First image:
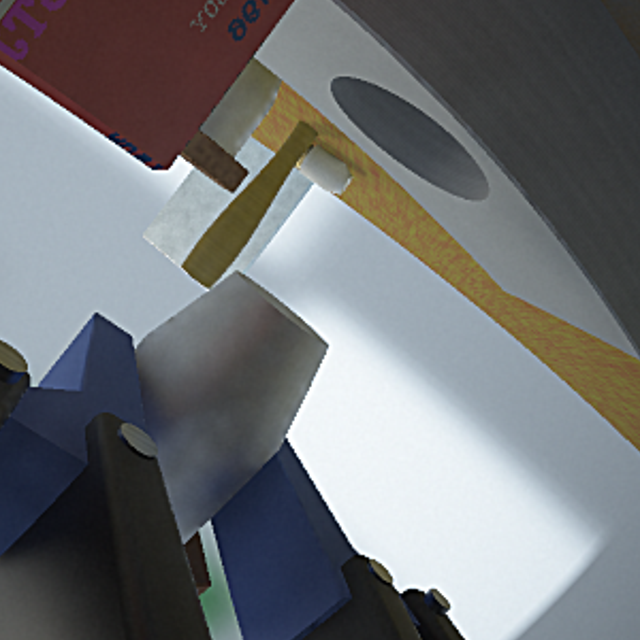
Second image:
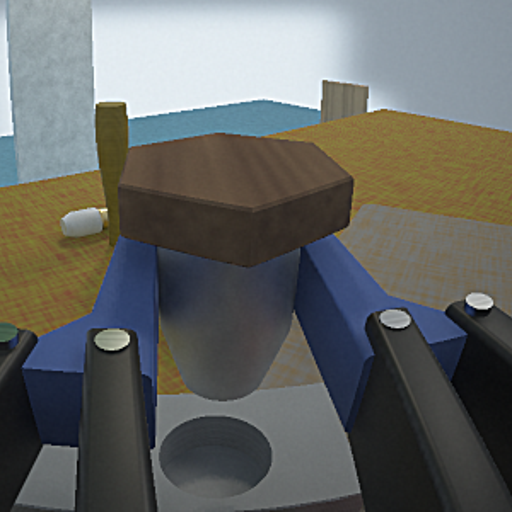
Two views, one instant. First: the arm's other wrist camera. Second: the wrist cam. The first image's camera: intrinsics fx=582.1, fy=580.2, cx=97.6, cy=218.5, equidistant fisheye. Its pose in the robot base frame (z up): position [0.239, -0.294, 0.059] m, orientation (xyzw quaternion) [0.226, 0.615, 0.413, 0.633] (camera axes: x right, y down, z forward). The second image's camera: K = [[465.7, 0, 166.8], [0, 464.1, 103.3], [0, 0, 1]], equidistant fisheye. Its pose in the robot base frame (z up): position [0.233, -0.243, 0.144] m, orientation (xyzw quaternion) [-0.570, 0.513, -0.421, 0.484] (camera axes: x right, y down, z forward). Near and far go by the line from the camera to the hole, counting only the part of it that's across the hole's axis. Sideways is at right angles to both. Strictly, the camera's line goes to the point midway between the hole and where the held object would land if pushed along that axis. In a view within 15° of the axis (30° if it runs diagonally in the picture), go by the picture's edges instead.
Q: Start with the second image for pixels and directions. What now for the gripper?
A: It's lined up and straight, so slide it straight in.
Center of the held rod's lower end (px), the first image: [283, 307]
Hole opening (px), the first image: [408, 140]
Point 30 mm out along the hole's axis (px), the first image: [296, 294]
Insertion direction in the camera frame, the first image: [0.59, -0.79, -0.14]
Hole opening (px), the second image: [215, 454]
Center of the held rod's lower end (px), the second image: [222, 372]
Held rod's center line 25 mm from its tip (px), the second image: [227, 286]
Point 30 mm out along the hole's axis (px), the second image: [221, 382]
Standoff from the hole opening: 32.9 mm
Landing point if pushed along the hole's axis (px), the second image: [216, 453]
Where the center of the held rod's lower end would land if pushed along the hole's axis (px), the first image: [406, 139]
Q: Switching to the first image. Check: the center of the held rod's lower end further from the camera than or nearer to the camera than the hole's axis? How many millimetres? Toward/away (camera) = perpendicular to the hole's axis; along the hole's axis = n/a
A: 0.2 mm further
